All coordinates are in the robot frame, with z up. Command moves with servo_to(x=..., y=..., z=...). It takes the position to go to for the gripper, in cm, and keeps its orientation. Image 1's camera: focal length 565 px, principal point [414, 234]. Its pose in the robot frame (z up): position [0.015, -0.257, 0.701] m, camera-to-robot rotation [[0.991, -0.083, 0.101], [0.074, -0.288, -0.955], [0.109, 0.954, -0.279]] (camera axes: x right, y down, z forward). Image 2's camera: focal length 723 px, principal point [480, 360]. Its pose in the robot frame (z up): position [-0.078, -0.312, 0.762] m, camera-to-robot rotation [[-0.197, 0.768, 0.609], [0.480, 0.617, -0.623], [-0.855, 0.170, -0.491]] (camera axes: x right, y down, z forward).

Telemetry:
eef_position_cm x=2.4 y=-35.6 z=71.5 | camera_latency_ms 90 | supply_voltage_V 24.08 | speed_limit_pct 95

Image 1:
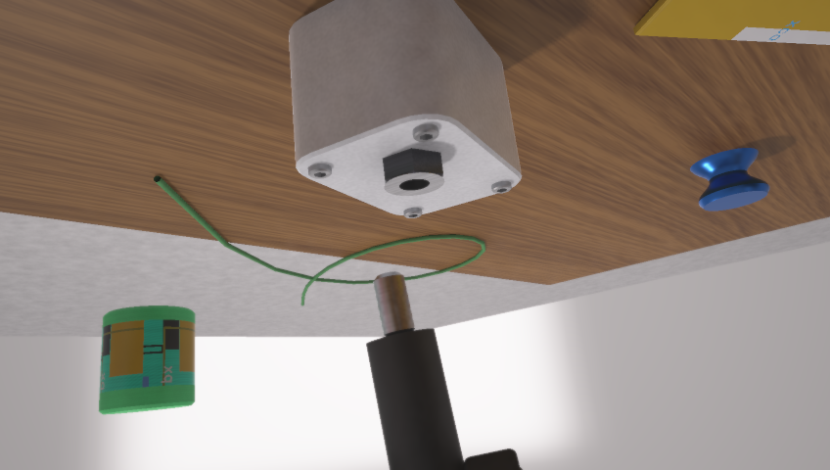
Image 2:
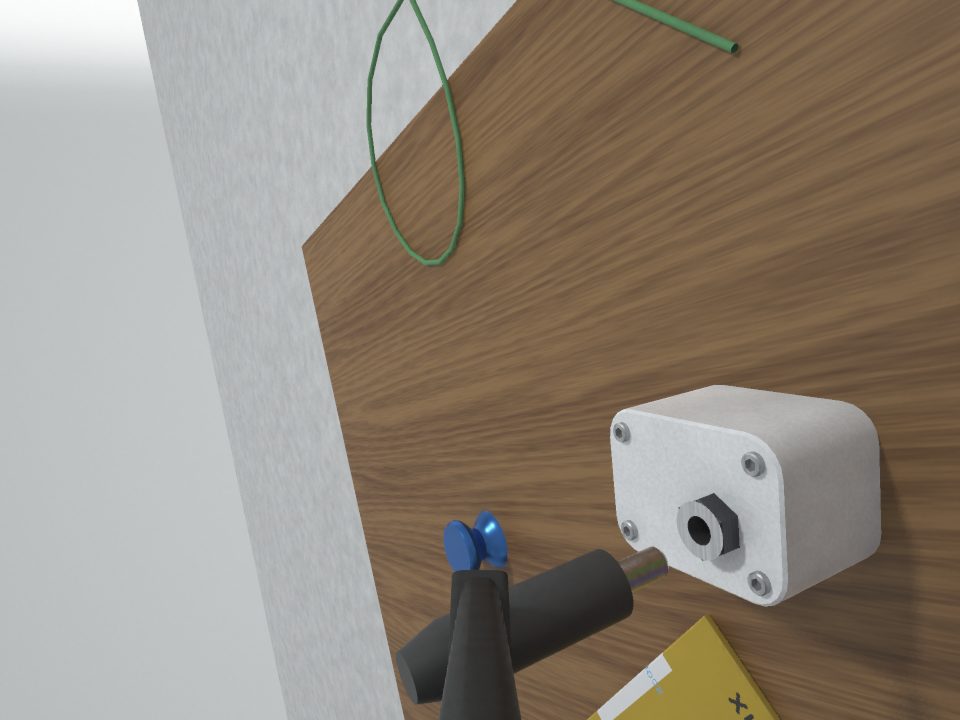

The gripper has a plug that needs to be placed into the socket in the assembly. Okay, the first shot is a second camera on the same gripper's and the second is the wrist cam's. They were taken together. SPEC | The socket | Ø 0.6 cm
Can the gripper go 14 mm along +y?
servo_to(x=2.4, y=-34.2, z=71.5)
